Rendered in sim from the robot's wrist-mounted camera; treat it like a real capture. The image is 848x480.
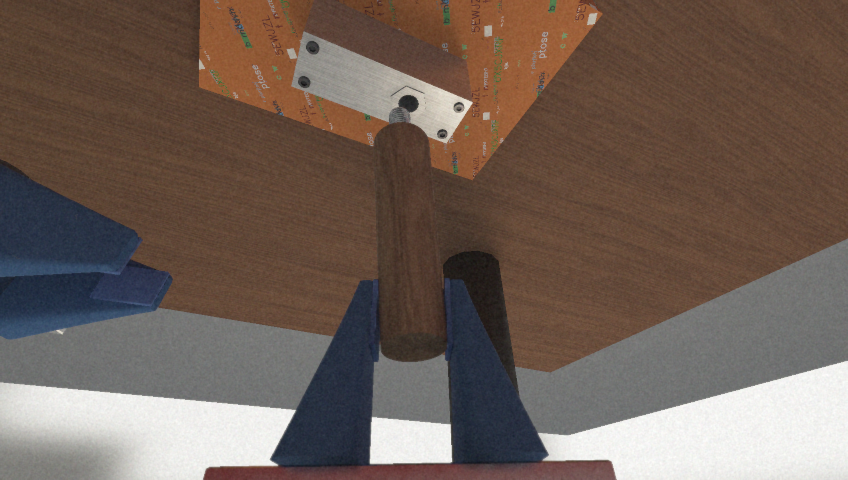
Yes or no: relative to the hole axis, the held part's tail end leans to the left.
no
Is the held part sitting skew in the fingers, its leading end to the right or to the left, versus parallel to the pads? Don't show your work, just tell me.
left
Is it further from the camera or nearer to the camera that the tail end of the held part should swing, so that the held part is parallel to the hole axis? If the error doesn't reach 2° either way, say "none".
further
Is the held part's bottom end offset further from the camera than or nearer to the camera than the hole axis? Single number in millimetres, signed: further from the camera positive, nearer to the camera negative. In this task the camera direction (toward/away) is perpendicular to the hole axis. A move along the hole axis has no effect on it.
-13
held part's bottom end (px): [399, 116]
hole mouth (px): [408, 104]
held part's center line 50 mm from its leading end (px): [404, 190]
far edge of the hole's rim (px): [408, 112]
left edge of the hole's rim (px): [398, 103]
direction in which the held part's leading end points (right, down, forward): [-0.08, -0.77, 0.64]
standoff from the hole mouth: 28 mm
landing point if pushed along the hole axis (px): [400, 81]
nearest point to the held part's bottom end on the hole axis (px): [408, 138]
